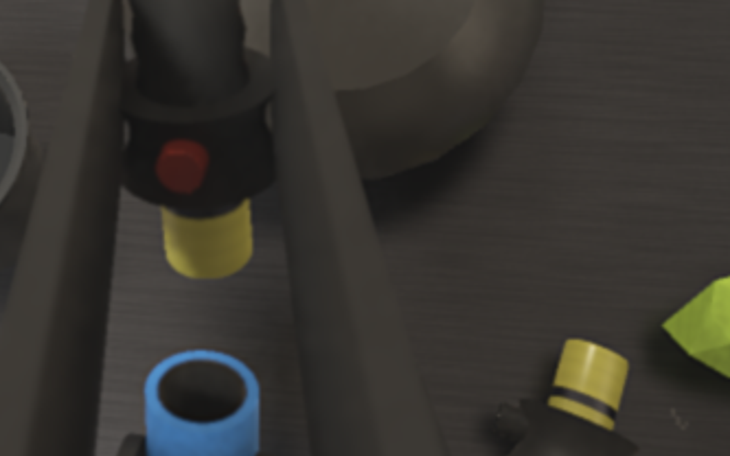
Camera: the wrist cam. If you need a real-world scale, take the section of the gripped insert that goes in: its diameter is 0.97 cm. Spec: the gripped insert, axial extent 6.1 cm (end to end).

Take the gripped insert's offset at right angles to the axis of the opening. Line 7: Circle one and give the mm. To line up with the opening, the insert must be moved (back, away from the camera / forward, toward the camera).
Forward, toward the camera, 2.7 mm
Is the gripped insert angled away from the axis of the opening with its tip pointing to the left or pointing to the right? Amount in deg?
4° right
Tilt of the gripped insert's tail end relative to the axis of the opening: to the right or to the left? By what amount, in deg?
4° left
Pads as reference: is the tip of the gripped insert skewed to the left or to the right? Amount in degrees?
4° right
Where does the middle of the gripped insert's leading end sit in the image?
(209, 253)
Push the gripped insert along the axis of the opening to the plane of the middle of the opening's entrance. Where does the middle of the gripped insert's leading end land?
(210, 373)
